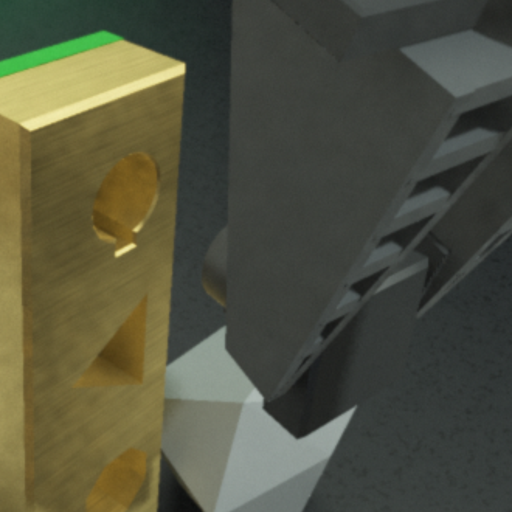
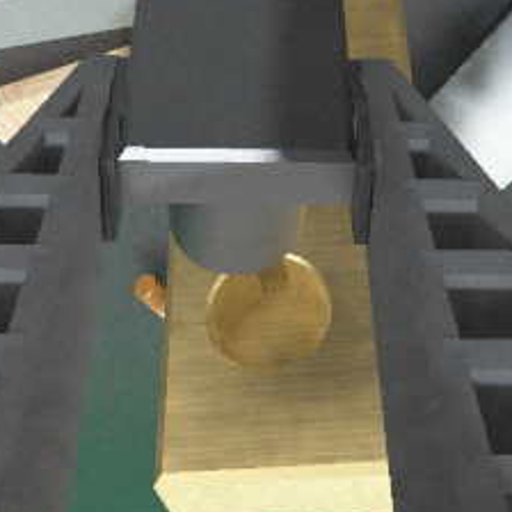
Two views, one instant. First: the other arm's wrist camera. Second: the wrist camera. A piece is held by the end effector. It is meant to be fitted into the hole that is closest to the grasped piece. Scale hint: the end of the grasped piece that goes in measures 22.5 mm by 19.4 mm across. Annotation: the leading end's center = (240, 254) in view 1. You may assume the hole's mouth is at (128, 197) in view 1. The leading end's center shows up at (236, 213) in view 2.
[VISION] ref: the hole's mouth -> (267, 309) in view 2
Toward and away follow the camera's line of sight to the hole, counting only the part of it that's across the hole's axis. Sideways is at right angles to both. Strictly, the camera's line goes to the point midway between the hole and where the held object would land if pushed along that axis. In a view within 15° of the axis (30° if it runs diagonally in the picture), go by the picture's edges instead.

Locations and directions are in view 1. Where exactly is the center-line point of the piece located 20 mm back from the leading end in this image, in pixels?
(313, 309)
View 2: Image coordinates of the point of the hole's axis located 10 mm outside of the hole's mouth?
(258, 280)
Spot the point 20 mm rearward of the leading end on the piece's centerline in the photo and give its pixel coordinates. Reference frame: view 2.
(237, 129)
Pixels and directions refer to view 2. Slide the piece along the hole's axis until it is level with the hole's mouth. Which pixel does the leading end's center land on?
(267, 309)
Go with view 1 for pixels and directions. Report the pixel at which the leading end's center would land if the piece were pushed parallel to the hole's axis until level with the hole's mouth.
(128, 197)
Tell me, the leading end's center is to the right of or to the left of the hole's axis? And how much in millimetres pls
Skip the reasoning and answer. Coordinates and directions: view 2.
0 mm
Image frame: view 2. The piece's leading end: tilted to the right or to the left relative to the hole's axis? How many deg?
left, 10°
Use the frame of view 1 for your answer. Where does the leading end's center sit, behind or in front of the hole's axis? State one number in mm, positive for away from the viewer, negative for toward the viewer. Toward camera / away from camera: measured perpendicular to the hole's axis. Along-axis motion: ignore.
0
